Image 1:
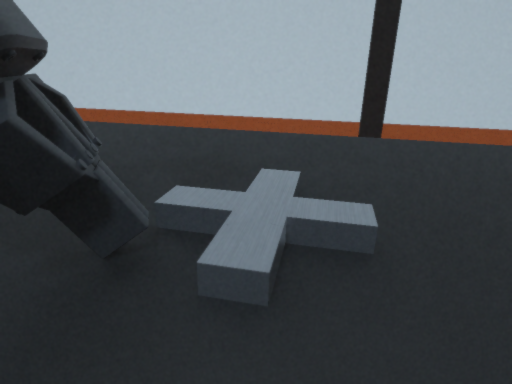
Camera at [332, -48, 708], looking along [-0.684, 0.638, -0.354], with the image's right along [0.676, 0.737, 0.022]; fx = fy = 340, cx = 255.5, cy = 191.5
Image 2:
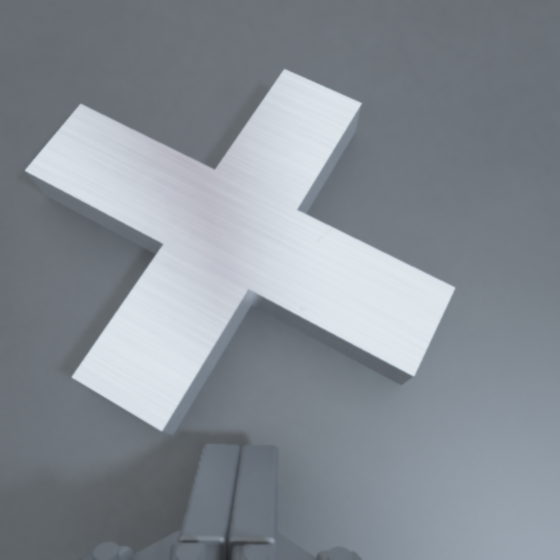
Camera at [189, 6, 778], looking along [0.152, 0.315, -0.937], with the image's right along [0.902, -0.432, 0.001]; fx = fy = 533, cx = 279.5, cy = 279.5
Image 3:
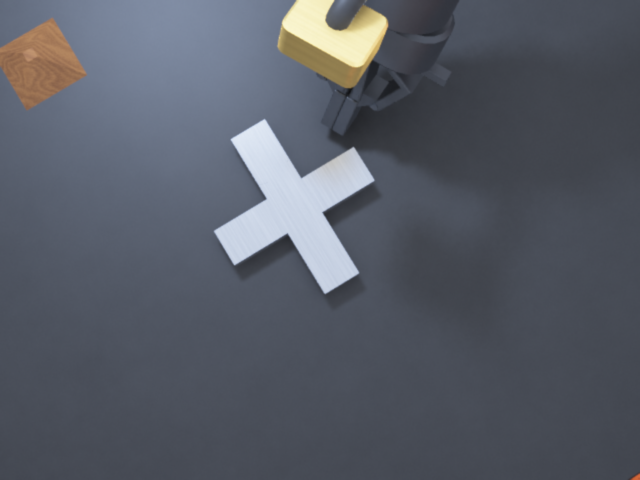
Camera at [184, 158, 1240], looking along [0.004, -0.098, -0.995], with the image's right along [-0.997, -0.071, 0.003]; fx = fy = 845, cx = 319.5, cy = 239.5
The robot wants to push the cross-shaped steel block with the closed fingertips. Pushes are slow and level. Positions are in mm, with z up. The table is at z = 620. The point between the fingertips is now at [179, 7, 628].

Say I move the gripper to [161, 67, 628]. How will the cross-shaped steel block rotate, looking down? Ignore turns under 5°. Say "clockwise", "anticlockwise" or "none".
clockwise
